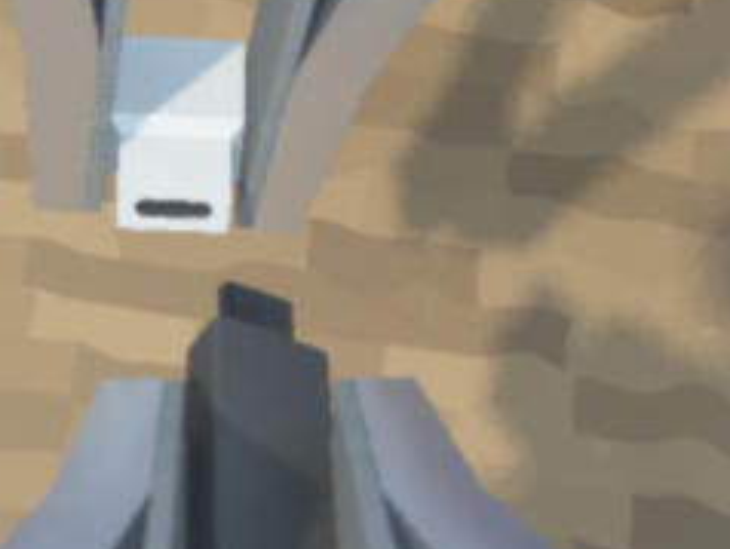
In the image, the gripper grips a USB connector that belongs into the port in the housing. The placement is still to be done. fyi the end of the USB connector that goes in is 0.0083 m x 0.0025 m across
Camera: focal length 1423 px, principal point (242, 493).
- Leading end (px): (255, 296)
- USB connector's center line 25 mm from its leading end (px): (260, 504)
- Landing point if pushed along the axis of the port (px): (253, 183)
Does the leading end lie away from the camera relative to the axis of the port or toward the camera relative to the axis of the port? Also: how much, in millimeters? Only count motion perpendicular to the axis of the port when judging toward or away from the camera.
Toward, 4 mm
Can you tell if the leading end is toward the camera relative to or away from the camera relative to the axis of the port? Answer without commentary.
Toward
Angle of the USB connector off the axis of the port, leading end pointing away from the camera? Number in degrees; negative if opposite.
0
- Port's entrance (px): (173, 209)
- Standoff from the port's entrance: 16 mm
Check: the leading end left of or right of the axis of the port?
Right
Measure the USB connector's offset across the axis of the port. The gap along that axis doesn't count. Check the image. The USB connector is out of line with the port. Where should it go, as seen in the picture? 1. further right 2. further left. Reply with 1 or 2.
2
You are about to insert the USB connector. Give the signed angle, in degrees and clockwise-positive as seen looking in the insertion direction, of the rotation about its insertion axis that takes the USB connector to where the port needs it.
-24°
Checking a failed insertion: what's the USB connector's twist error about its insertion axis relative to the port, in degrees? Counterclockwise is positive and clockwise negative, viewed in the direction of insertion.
-24°
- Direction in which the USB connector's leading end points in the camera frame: [-0.01, -0.83, 0.55]
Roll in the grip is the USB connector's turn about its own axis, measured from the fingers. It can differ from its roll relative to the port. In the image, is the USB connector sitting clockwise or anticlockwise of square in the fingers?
clockwise
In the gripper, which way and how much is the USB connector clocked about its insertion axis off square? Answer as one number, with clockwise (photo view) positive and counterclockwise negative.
28°
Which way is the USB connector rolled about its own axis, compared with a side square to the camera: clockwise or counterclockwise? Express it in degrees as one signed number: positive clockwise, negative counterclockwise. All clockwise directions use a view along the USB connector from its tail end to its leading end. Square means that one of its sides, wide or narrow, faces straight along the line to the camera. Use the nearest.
30
